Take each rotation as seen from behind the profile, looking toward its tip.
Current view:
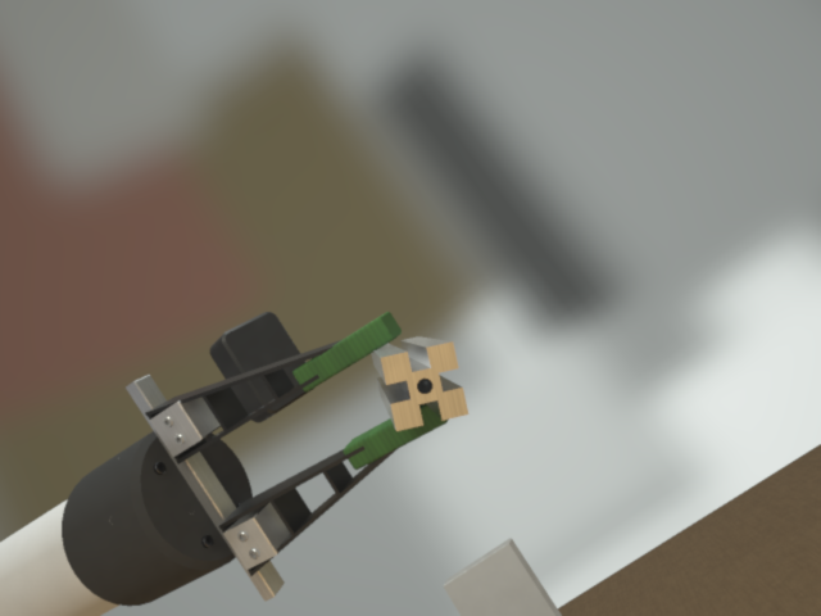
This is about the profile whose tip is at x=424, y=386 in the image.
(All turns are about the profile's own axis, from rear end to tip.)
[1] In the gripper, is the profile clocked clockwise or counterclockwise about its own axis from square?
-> counterclockwise
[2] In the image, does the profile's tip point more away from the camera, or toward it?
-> toward
